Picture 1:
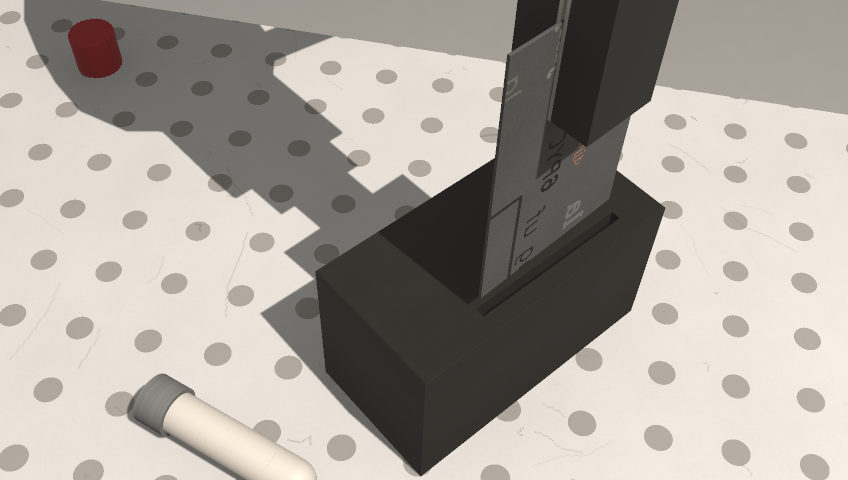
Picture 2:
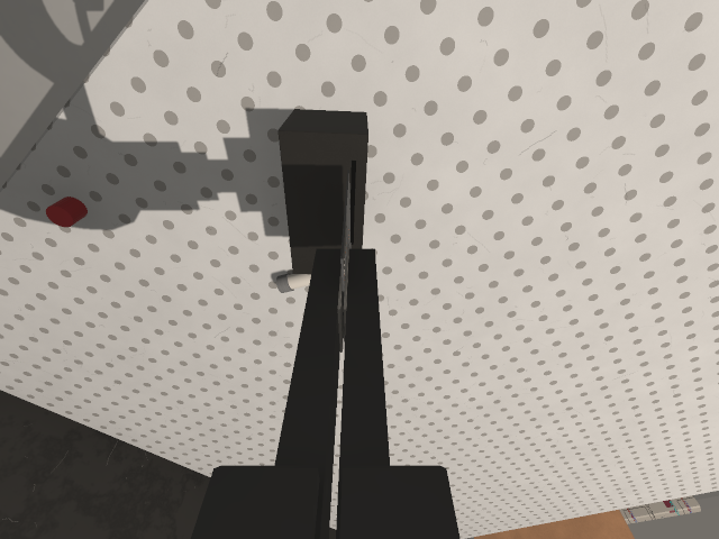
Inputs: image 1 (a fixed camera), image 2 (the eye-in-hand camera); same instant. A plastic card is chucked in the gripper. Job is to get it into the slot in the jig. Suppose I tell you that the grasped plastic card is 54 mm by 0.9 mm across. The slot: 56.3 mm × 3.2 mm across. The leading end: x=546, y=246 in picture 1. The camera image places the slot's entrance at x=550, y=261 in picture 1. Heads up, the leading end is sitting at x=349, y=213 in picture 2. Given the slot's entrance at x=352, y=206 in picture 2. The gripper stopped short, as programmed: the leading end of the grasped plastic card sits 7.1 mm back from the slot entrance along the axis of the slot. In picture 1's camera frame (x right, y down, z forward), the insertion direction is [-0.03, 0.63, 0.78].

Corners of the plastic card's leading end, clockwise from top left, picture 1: x=481, y=294, x=603, y=200, x=605, y=202, x=484, y=296
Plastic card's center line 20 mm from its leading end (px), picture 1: x=555, y=200
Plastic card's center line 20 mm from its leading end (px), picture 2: x=348, y=230
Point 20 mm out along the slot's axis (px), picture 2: x=351, y=221
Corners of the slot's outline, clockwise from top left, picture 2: x=350, y=160, x=356, y=160, x=353, y=244, x=348, y=244
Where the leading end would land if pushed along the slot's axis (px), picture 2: x=349, y=208
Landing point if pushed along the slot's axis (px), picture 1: x=543, y=261
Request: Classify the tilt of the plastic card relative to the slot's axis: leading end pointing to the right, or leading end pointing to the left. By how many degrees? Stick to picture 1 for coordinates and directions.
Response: 0°
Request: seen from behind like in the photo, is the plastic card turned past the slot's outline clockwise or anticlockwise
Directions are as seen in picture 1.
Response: anticlockwise
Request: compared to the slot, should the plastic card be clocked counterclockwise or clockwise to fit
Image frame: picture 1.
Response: clockwise
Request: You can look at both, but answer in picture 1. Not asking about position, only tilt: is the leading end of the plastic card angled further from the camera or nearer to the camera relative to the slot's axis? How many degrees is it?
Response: 0°
